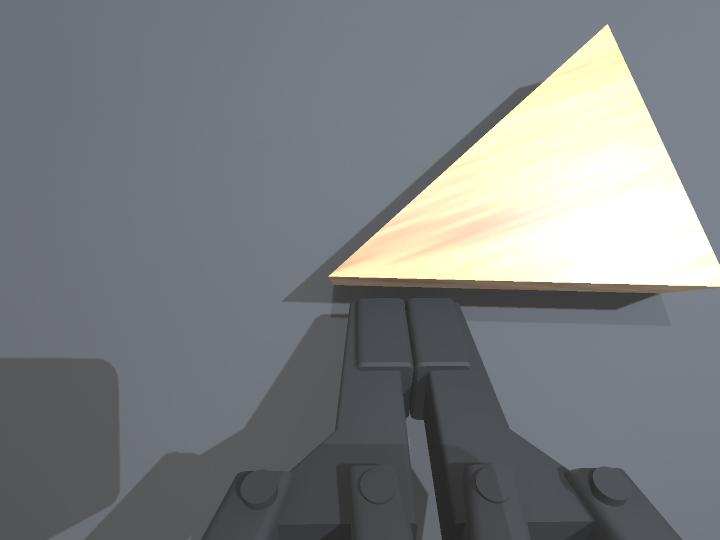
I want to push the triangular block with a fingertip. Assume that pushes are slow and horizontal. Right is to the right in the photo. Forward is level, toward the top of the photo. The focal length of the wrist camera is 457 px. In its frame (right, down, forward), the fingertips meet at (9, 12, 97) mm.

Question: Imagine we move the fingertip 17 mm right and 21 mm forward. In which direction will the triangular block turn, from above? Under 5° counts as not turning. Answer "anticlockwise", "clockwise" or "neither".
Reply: clockwise

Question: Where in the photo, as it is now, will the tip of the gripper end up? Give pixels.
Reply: (481, 229)

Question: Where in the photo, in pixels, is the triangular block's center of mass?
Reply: (536, 204)

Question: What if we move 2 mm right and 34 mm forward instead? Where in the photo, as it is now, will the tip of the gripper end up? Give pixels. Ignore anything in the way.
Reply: (409, 170)
